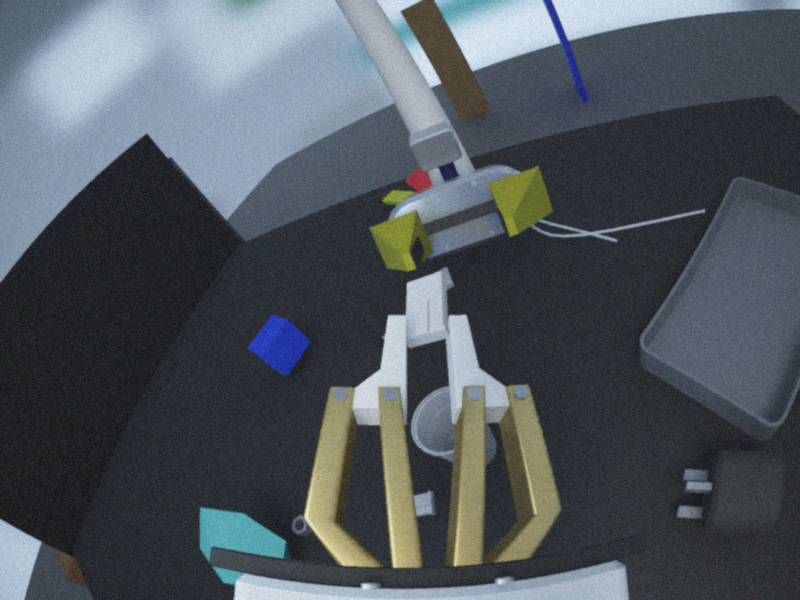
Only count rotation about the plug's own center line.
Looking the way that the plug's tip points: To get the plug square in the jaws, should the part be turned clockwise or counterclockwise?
clockwise

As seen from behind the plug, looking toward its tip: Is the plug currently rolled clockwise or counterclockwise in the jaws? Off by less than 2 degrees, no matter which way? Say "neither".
counterclockwise

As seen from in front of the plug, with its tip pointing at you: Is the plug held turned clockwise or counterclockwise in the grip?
clockwise

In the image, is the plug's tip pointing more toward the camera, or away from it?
away
